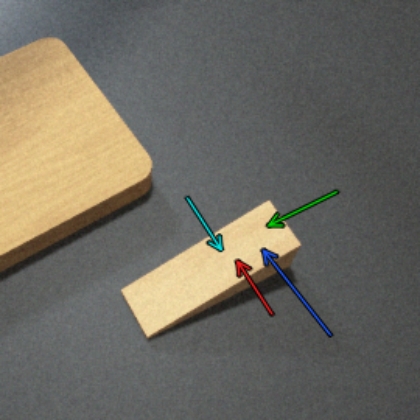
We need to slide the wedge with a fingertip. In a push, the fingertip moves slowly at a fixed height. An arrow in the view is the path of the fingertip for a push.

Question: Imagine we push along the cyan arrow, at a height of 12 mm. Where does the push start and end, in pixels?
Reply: From (187, 197) to (221, 249)

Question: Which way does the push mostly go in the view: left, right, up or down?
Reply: down

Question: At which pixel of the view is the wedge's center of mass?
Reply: (226, 263)

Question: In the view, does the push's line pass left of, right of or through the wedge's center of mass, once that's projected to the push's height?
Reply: Through it

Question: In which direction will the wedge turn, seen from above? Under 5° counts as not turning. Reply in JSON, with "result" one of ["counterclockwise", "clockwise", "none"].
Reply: {"result": "none"}
